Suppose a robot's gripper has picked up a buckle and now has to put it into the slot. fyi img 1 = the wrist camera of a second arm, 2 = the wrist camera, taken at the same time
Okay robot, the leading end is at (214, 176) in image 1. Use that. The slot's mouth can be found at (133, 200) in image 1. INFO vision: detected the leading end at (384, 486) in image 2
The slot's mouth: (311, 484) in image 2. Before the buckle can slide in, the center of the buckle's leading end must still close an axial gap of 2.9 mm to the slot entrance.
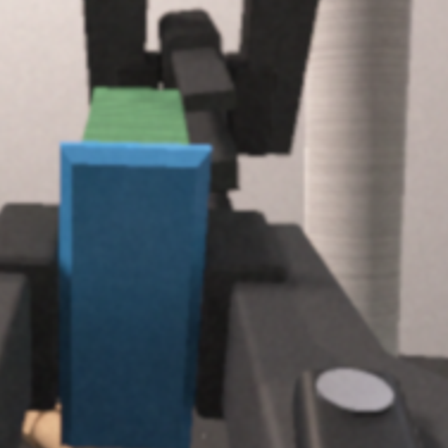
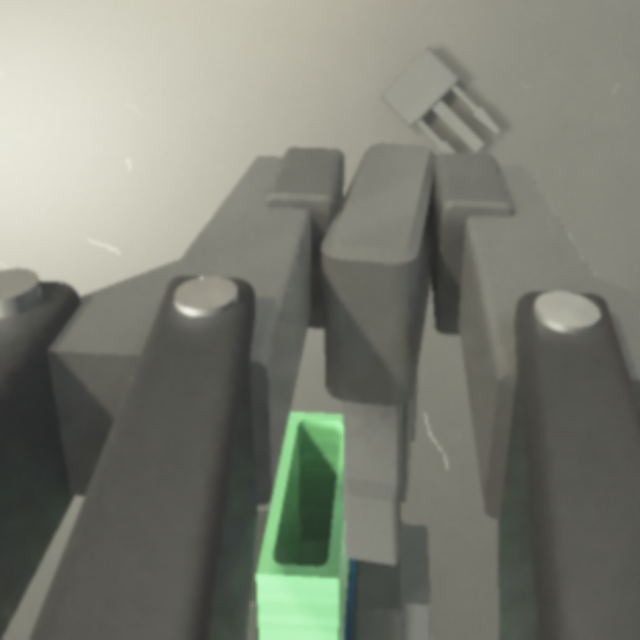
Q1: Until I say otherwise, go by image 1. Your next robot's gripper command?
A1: Turn the buckle 7.2 degrees anticlockwise, as seen from its tail end. Shift the buckle 10.7 mm to the left and 1.0 mm further from the camera. Then slide it straight in.
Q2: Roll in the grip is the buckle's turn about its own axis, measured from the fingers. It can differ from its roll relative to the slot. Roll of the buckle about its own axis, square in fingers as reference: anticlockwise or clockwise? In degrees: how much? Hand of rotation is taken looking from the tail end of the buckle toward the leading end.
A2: Clockwise, 7.2 degrees
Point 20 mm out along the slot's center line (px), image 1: (134, 154)
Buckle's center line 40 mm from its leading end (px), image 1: (190, 97)
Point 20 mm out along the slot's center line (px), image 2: (310, 368)
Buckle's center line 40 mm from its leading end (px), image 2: (386, 228)
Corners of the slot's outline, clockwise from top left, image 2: (298, 419), (343, 421), (327, 567), (270, 564)
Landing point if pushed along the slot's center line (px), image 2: (383, 502)
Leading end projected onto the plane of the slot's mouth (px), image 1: (216, 183)
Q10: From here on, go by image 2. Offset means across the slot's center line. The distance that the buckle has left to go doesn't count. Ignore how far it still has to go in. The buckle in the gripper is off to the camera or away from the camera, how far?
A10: To the camera, 3.1 mm.
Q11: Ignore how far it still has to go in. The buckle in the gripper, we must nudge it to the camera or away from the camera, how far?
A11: Away from the camera, 3.1 mm.
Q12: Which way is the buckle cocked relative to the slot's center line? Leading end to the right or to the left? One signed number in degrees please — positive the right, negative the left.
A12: 1.4
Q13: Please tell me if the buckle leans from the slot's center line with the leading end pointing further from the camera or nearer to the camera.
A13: Further
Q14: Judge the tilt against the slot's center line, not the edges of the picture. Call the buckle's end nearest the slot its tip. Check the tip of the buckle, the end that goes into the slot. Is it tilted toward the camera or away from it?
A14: Away from it
